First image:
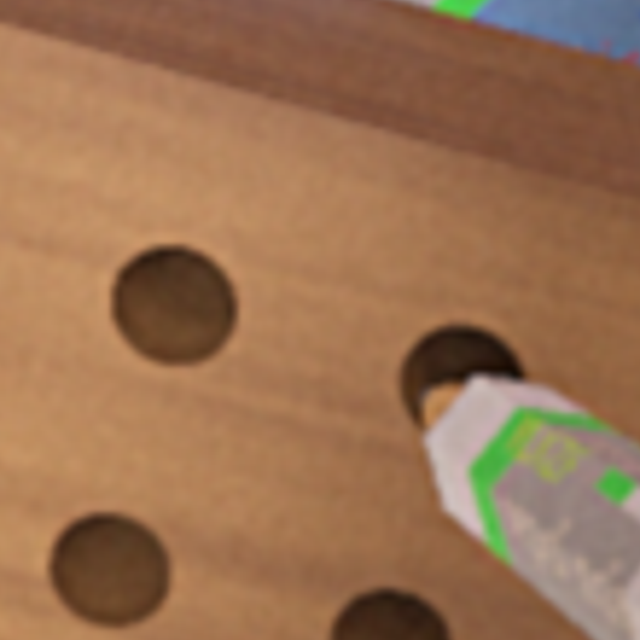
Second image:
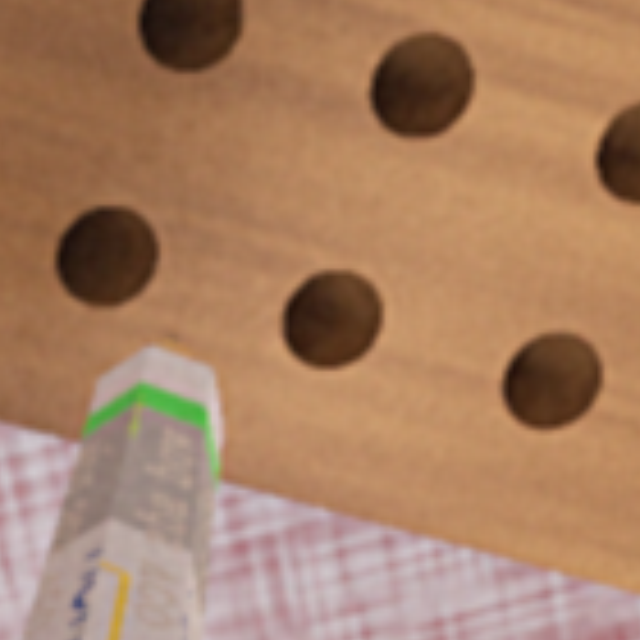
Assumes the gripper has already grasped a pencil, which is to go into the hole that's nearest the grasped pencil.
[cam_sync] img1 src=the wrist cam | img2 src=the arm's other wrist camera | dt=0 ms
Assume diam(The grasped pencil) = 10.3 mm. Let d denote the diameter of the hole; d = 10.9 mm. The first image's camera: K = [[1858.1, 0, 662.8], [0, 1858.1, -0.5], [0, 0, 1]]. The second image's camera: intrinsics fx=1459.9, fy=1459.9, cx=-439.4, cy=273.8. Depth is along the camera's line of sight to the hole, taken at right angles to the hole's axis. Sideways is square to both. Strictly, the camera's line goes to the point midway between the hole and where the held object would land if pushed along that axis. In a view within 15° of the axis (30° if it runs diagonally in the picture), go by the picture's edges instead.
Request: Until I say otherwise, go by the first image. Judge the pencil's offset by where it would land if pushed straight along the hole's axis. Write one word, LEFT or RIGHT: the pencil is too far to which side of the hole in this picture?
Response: LEFT
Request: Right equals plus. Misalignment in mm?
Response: -2.2 mm
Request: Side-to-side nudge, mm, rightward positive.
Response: 2.2 mm
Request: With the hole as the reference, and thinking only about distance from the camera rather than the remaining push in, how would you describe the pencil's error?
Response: Closer to the camera than the target
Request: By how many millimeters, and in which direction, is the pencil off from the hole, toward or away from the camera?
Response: 4.8 mm toward the camera
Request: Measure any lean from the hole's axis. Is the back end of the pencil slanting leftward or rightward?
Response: It slants rightward.
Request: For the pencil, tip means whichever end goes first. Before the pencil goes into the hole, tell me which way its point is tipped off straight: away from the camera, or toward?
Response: Away
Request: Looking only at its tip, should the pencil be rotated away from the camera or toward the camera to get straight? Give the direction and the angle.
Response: Toward the camera, 17°
